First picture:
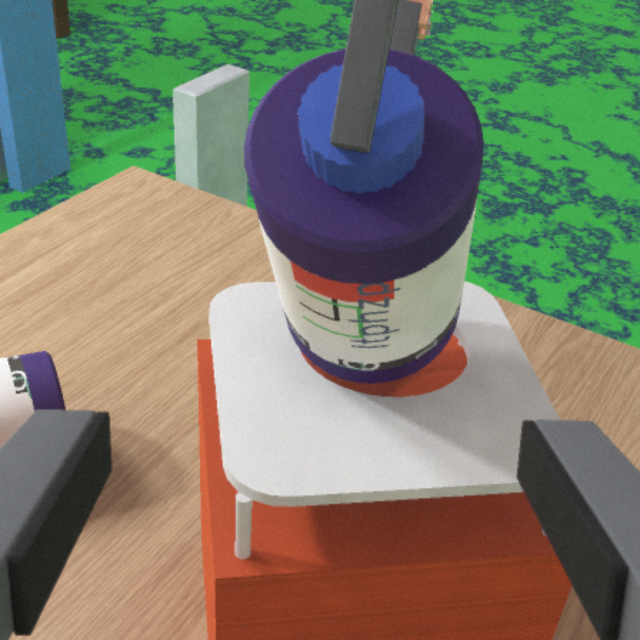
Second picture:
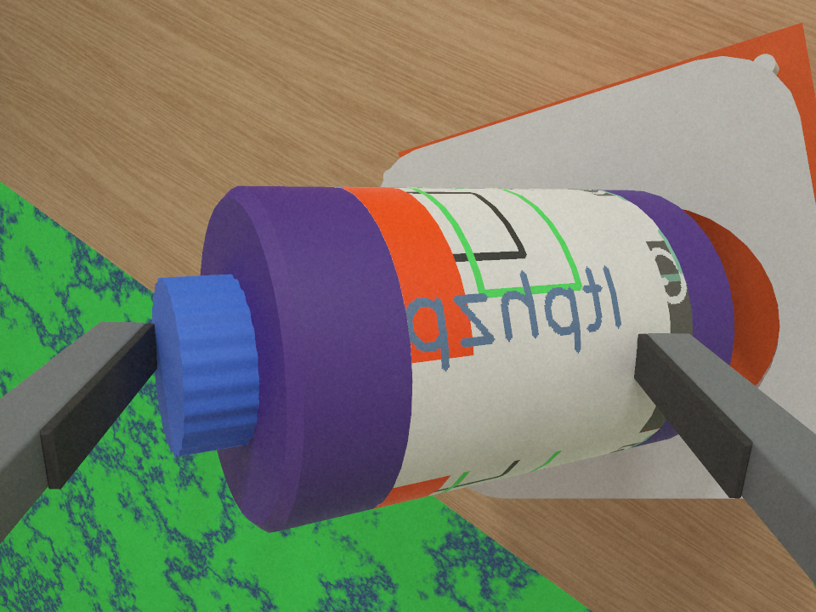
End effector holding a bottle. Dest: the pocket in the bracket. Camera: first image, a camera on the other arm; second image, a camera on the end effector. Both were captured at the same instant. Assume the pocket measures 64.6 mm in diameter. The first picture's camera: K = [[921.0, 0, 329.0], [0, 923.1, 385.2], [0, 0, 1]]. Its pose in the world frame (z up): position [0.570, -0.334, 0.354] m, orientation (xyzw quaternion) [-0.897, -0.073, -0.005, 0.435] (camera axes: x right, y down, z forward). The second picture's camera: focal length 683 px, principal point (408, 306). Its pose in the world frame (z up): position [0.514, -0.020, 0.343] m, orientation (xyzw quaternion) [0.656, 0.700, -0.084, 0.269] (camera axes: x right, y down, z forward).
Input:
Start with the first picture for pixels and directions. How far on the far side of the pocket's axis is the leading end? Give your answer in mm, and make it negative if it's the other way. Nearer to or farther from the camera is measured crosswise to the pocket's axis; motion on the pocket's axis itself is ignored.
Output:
-1.7
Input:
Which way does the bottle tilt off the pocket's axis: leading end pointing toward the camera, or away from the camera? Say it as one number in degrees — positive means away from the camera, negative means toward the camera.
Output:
32
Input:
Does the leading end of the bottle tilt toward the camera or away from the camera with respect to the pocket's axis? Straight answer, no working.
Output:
Away
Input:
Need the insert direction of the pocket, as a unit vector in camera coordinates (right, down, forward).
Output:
[-0.07, 0.78, 0.62]
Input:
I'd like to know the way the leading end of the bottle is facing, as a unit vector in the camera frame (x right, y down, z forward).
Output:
[0.07, 0.34, 0.94]
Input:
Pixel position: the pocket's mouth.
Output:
(383, 342)
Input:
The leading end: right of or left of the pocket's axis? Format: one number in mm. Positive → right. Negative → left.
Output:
-6.1
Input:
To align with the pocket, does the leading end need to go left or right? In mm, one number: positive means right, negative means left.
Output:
6.1
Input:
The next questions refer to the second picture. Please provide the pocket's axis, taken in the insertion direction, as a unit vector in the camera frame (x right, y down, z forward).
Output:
[0.49, -0.23, 0.84]
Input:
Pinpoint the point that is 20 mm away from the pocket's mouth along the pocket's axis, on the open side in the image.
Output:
(631, 342)
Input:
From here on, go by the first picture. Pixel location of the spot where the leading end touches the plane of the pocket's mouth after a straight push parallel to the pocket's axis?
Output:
(367, 343)
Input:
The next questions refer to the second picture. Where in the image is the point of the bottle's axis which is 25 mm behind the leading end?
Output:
(551, 324)
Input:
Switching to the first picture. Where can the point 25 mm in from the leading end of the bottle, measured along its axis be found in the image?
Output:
(370, 272)
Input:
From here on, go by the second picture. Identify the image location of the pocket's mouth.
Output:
(647, 322)
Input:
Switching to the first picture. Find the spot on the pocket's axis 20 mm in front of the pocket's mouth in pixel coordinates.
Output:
(389, 297)
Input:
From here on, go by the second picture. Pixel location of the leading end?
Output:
(628, 316)
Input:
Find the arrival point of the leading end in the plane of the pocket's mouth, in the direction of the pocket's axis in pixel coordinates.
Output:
(642, 300)
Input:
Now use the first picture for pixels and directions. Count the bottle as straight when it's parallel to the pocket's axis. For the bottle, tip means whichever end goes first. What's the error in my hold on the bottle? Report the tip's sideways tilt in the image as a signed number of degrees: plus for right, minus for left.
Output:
4°
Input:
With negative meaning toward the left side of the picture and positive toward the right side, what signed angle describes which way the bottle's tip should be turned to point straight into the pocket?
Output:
-4°
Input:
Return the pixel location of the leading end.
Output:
(371, 303)
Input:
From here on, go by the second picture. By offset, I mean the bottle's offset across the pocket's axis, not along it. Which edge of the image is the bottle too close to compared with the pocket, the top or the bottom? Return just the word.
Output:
top
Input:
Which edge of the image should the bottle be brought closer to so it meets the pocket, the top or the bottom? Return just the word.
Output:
bottom
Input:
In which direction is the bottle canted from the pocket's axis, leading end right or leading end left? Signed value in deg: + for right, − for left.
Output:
32
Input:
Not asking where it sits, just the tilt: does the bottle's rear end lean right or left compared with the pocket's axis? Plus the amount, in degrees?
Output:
32° left
